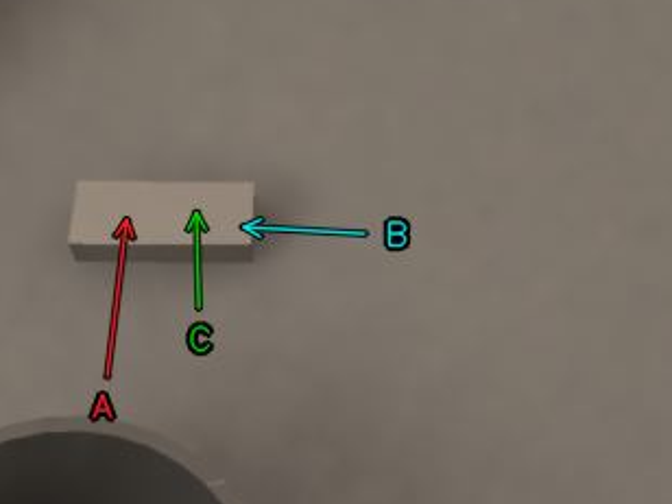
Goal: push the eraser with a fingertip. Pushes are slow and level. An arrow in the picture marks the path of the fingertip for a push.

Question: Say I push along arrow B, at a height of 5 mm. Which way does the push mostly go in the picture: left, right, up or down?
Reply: left

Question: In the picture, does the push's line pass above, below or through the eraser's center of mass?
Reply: Through it

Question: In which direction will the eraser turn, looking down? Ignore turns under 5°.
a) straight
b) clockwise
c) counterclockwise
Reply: a
